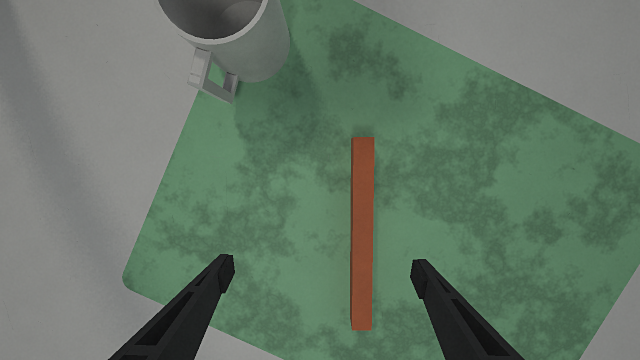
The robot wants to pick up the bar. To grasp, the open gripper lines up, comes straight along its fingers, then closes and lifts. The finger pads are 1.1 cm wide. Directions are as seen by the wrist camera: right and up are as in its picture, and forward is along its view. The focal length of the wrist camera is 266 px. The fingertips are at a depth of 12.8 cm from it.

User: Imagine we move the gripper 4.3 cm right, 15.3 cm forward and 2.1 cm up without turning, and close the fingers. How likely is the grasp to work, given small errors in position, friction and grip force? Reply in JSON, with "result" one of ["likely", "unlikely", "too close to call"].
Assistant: {"result": "likely"}

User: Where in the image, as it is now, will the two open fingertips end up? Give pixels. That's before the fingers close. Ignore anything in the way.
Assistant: (321, 198) and (402, 200)
